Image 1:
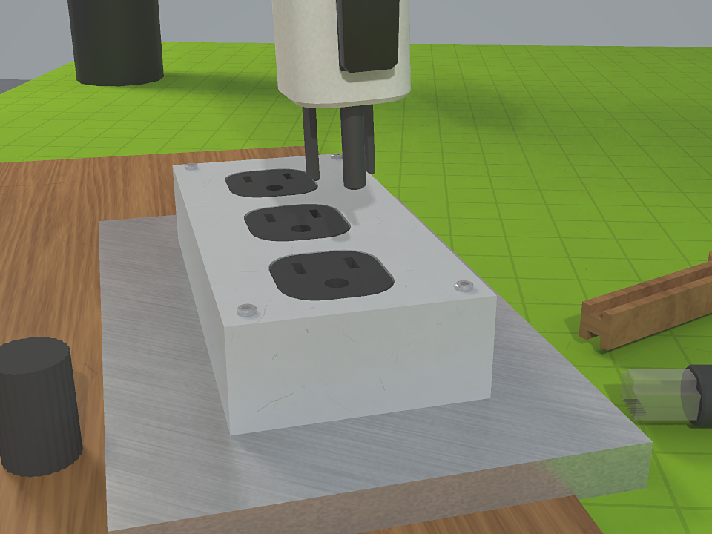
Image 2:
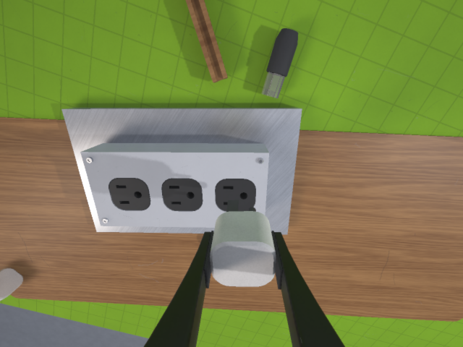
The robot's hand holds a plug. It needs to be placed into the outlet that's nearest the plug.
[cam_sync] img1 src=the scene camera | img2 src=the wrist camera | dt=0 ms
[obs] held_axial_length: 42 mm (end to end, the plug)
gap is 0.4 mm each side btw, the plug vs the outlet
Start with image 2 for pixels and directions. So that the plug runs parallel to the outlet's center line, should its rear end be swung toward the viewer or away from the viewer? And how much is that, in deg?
2° toward
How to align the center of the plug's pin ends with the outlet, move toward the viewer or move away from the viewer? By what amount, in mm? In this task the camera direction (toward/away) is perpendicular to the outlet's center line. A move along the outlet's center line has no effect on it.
2.9 mm away
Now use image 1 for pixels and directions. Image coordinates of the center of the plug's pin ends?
(347, 180)
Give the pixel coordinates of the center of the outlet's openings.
(330, 273)
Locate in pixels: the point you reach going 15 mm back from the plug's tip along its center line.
(344, 111)
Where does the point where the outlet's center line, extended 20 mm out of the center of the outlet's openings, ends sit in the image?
(329, 190)
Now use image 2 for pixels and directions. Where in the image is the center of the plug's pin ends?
(242, 209)
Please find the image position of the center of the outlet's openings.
(235, 195)
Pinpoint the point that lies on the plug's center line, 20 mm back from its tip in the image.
(242, 232)
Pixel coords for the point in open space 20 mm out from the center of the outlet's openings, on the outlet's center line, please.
(235, 211)
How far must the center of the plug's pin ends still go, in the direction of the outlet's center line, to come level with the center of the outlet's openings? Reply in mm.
23.2 mm
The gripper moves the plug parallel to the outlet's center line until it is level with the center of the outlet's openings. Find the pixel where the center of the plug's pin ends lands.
(241, 192)
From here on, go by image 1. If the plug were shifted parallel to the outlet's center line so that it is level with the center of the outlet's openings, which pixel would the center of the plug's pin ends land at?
(347, 278)
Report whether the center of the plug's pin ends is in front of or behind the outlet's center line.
In front
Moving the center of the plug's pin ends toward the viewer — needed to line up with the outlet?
No
